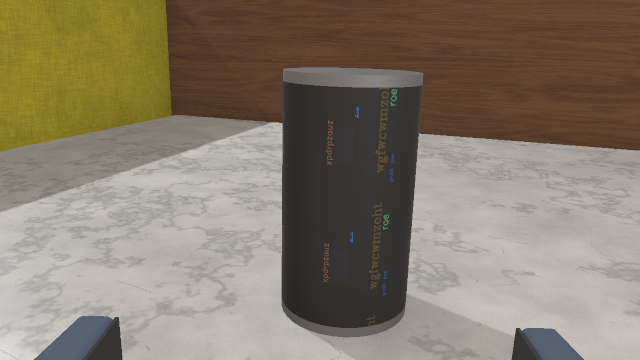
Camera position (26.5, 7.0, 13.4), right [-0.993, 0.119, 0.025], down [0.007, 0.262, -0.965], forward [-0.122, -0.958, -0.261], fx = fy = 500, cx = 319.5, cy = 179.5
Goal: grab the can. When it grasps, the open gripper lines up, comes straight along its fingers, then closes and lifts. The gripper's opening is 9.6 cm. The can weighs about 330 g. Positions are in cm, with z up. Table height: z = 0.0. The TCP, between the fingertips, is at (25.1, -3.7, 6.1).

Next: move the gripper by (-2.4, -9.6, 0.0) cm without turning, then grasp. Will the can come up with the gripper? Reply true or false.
false

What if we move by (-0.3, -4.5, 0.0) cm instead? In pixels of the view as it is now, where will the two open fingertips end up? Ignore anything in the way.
(167, 267) and (455, 275)
